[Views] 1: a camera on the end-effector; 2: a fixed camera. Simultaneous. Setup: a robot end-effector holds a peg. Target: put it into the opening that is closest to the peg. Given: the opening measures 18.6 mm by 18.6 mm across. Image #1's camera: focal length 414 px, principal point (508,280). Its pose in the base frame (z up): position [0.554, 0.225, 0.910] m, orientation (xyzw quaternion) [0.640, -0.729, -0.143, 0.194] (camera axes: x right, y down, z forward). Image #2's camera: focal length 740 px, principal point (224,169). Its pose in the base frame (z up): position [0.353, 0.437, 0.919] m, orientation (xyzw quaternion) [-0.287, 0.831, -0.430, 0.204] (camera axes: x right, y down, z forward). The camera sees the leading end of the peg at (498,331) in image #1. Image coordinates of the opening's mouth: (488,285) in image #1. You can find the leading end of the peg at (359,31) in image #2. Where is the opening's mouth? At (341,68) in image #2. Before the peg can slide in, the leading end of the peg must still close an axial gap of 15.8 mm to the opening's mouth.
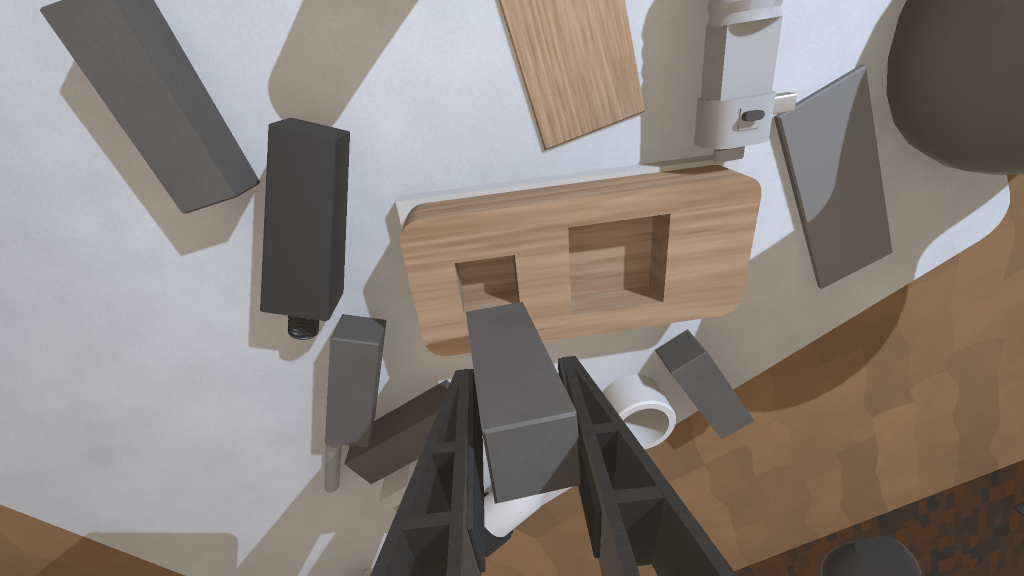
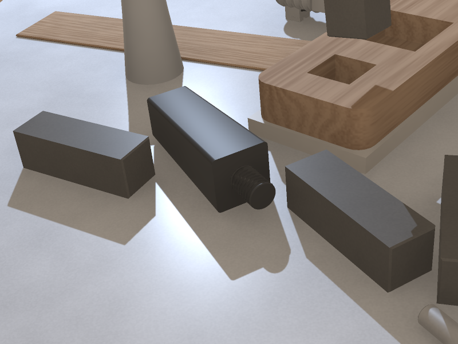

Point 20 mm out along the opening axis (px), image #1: (492,319)
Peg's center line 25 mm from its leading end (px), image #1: (511,378)
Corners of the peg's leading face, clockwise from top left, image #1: (467,312), (520,303), (526,349), (475,359)
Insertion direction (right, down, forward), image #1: [-0.10, -0.46, 0.88]
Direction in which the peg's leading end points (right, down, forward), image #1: [-0.15, -0.32, 0.94]
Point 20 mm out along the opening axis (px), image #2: (341,18)
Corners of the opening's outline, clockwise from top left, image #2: (306,72), (334,54), (376,64), (349,84)
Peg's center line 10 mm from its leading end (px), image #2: (357,3)
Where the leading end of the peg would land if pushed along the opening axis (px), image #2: (359,72)
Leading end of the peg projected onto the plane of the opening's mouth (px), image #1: (494,304)
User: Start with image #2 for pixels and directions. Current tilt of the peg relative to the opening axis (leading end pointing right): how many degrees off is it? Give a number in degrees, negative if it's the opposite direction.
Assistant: 5
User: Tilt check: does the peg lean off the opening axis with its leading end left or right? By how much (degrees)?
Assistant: 5° right
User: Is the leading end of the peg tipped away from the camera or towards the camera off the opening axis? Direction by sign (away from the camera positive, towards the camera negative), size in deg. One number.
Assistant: -7
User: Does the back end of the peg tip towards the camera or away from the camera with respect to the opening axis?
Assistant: Away
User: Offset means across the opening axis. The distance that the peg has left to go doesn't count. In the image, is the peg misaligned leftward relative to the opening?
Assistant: No
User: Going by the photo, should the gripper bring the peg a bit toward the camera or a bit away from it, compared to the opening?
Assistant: A bit away from the camera, 3 mm.
